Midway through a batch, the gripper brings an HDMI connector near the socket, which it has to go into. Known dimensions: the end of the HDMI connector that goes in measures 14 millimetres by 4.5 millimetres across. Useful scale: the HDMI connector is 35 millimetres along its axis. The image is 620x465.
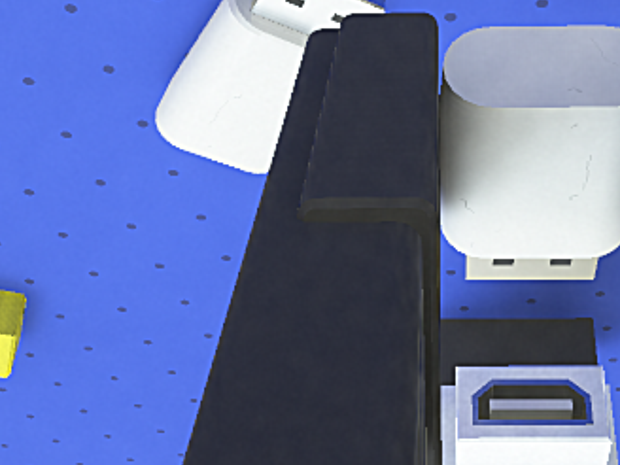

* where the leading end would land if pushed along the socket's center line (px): (516,410)
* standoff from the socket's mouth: 36.4 mm
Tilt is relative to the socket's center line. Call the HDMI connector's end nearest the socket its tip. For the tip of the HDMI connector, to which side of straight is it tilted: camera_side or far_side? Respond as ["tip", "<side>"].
["tip", "far_side"]
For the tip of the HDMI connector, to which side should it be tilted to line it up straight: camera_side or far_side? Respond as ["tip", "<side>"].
["tip", "camera_side"]
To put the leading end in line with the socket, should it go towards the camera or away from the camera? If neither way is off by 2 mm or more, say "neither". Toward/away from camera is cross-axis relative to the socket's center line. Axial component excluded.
neither
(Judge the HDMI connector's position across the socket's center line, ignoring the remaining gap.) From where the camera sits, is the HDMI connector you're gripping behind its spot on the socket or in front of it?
In front
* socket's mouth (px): (531,401)
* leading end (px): (528,262)
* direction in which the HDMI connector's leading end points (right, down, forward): [0.03, 0.63, 0.78]
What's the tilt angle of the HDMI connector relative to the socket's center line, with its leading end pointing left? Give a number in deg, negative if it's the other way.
0.8
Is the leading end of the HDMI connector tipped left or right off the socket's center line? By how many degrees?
0.8° left
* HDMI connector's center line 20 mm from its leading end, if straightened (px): (538,151)
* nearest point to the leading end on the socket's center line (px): (546,252)
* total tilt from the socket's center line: 4.1°
